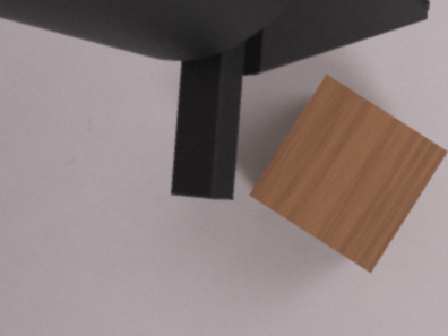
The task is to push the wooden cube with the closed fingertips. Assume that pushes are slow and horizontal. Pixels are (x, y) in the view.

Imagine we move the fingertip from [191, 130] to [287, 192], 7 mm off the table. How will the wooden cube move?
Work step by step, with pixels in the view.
In the view, it goes mostly right.
The center of mass is at [342, 173].
The push's line passes below the center of mass.
Pushing right, below the center of mass, turns it counterclockwise.
Answer: It slides, and turns counterclockwise by about 20° (seen from above).
